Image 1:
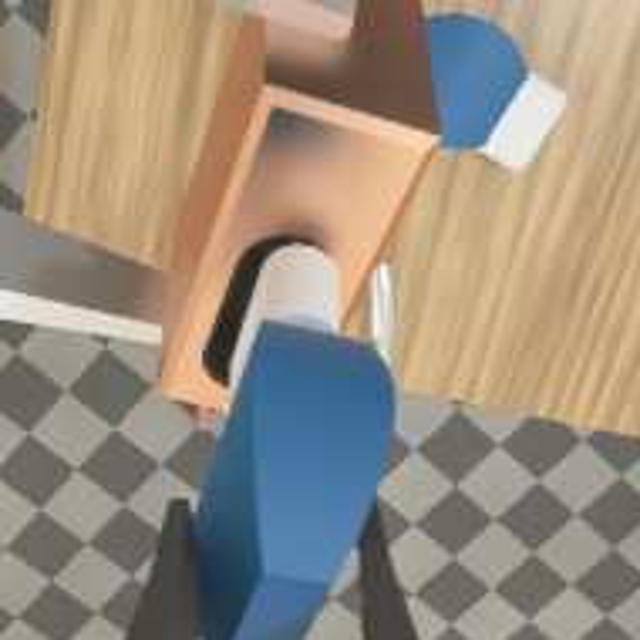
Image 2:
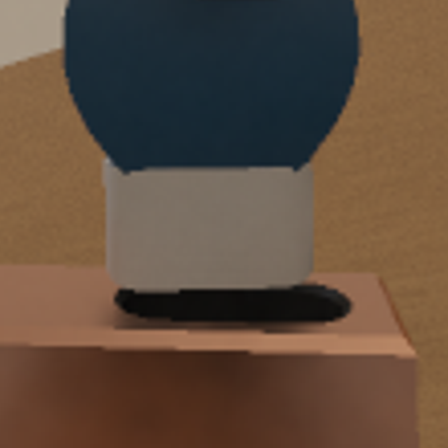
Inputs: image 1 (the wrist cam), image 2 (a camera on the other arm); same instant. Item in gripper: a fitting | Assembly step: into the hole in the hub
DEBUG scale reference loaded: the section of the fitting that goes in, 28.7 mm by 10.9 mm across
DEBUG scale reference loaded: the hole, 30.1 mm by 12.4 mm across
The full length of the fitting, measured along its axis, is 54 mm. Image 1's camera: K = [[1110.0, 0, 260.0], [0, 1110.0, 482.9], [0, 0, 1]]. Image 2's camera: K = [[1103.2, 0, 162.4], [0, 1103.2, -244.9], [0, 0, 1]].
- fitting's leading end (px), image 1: x=282, y=319
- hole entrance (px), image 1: x=265, y=319
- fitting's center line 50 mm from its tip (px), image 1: x=276, y=599
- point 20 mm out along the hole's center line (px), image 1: x=262, y=417
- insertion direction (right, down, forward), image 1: [0.02, -0.77, 0.64]
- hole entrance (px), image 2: x=232, y=300
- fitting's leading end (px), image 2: x=210, y=274
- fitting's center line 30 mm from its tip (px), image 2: x=207, y=51
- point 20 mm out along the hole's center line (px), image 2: x=234, y=148
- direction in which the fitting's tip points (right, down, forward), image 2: [0.01, 1.00, -0.08]
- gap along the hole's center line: 2.7 mm
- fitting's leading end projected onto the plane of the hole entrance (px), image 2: x=210, y=294
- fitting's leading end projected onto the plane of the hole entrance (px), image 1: x=282, y=307
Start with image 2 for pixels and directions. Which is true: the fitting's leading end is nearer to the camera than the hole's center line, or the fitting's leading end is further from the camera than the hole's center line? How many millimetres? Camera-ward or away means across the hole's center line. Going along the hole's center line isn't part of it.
further, 1.6 mm
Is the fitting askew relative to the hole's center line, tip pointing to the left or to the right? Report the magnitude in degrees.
right, 1°
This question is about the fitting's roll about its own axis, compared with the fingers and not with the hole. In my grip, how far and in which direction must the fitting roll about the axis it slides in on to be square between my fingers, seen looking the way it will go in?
19° counterclockwise
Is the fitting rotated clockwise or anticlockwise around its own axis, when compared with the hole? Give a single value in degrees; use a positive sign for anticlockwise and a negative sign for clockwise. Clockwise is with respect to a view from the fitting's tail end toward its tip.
3
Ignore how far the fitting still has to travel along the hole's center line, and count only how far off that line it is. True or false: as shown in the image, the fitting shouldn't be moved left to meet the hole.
True
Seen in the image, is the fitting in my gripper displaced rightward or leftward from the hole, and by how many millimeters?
Leftward, 3.1 mm
